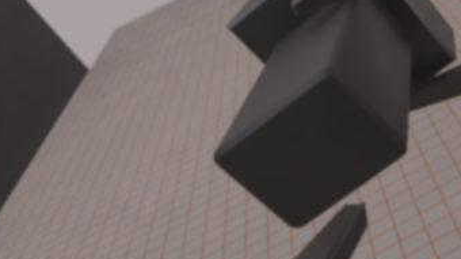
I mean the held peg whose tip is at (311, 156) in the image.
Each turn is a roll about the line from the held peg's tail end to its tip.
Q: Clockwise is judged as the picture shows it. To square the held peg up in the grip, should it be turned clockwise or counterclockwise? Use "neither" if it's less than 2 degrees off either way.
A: Clockwise
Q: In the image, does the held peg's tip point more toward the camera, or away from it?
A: Toward
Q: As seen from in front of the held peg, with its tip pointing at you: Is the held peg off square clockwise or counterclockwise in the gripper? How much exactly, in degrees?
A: Counterclockwise, 20 degrees
